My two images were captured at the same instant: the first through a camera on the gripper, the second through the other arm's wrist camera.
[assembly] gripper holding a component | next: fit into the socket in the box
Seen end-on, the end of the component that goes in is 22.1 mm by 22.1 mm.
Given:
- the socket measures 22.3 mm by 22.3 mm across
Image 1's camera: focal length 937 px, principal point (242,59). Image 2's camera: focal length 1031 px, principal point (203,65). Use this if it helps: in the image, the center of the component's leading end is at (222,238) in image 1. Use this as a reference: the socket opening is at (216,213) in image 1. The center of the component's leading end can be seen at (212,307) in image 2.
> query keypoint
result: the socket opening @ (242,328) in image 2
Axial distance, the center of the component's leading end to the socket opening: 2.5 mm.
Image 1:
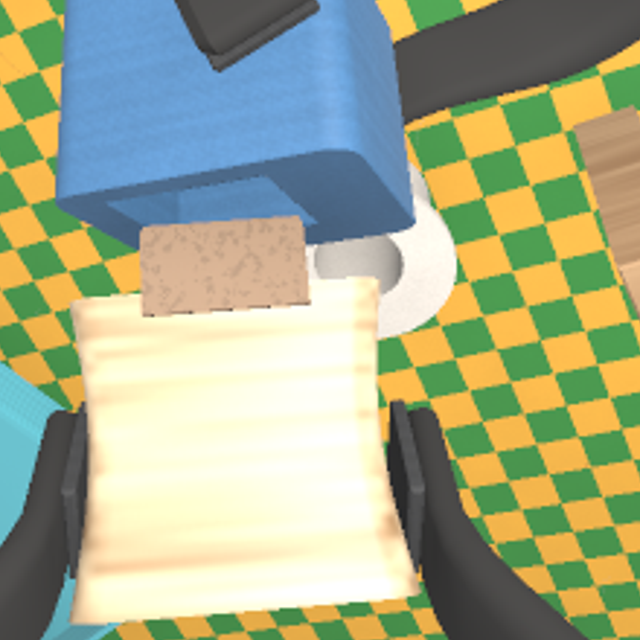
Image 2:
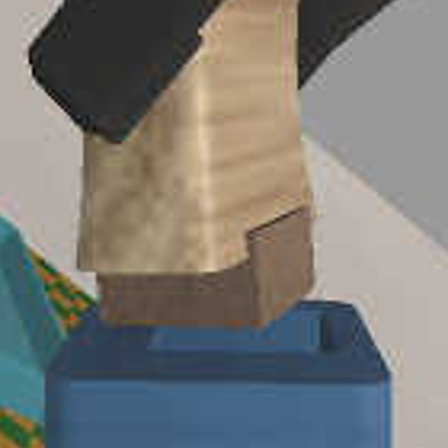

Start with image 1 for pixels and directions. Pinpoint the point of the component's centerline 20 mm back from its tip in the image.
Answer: (231,382)

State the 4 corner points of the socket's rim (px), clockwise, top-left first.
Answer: (110,203), (262,176), (314,223), (179,244)

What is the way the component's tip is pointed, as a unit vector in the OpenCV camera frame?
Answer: [-0.07, -0.91, 0.40]

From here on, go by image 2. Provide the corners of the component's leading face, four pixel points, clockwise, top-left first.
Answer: (105,324), (173,288), (310,292), (258,330)

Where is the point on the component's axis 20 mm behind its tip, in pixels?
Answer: (202,157)

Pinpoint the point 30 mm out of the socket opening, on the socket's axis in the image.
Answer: (243,101)

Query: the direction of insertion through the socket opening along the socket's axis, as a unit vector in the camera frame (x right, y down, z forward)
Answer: [-0.01, 1.00, -0.02]

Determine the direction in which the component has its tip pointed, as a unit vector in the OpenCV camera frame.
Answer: [0.06, 1.00, -0.01]

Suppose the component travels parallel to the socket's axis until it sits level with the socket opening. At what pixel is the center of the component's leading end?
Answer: (212,326)

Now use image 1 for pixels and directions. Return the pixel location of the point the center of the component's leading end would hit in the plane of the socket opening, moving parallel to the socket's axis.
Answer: (221,222)

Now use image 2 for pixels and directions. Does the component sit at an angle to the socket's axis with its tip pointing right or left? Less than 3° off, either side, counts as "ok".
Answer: Right

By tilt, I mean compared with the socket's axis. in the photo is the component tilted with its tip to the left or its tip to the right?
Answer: right

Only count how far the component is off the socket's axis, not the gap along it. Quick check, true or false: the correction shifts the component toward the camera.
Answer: True

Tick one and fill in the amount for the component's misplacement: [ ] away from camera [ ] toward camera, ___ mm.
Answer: Away from camera, 1.0 mm

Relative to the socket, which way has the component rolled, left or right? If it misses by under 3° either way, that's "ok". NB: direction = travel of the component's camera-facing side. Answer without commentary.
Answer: Left

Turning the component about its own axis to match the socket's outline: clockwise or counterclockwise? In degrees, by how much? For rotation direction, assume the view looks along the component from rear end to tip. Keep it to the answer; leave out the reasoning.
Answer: 21° counterclockwise

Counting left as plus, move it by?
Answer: -4.1 mm

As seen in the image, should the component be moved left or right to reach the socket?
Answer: Right

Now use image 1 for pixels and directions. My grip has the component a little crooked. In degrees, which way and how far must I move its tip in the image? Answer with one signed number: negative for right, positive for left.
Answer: -2°

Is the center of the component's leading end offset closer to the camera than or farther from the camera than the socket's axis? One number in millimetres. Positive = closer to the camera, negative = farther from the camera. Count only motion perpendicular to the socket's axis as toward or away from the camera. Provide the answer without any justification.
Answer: -4.2

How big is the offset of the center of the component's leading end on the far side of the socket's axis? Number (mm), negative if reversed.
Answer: 4.2
